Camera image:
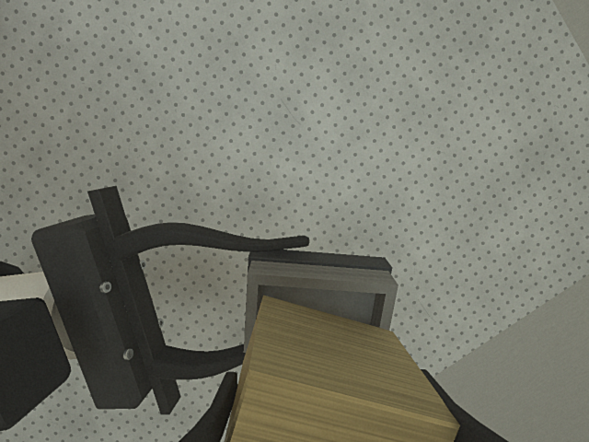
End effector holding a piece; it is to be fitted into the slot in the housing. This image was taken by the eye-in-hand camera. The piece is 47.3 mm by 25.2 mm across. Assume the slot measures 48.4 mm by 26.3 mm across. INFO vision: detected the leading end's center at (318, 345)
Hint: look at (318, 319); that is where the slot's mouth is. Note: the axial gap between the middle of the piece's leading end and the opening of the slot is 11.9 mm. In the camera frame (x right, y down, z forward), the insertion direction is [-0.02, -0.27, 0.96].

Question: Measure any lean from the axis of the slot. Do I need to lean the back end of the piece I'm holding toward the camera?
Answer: No.
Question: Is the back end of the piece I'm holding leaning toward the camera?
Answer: Yes.
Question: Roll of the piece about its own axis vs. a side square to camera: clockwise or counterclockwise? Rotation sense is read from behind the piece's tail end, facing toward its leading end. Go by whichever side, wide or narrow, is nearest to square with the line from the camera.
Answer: clockwise
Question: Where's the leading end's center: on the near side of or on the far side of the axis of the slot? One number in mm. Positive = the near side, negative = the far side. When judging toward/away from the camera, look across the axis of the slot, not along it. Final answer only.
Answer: -2.3
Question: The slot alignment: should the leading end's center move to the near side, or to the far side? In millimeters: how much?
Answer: near side, 2.3 mm
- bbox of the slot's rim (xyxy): [254, 284, 385, 352]
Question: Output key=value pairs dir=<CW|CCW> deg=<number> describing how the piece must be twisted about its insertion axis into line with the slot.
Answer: dir=CCW deg=12
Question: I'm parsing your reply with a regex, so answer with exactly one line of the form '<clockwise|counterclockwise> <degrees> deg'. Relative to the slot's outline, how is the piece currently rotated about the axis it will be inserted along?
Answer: clockwise 12 deg
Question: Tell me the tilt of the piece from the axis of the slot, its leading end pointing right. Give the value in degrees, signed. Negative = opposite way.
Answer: -2
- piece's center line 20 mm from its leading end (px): (325, 381)
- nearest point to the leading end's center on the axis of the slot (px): (321, 339)
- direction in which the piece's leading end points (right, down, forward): [-0.04, -0.12, 0.99]
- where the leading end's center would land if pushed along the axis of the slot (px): (315, 325)
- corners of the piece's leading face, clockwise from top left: (265, 296), (389, 331), (368, 391), (245, 359)
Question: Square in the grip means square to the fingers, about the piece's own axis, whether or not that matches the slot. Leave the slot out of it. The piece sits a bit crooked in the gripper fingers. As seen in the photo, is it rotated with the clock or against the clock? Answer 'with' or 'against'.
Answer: with
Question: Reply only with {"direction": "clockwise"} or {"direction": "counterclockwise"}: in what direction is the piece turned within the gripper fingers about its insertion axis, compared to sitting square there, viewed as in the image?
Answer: {"direction": "clockwise"}
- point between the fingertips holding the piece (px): (326, 380)
